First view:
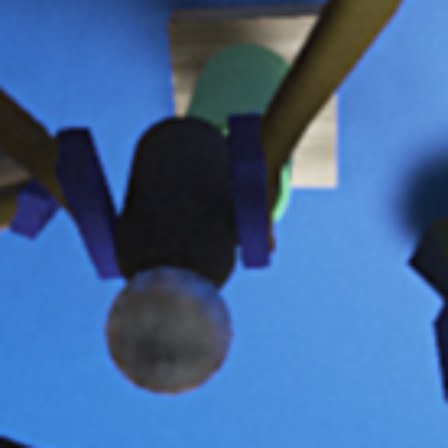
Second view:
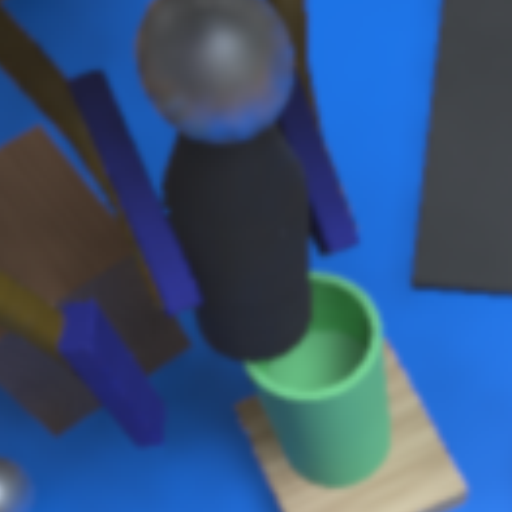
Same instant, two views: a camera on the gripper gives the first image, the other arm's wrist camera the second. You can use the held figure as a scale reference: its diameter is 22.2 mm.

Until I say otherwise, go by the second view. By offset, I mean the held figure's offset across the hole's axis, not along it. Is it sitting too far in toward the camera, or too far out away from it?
Too far out away from it
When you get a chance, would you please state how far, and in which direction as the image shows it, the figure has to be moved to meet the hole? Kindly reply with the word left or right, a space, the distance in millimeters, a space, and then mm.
right 9 mm
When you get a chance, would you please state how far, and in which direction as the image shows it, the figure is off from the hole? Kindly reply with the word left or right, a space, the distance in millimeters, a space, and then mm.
left 9 mm
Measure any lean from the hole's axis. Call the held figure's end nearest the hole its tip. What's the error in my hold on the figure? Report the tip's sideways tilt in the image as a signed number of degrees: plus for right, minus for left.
-6°
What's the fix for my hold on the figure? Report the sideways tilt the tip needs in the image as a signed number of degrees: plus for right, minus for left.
6°
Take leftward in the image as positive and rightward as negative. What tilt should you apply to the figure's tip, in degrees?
-6°
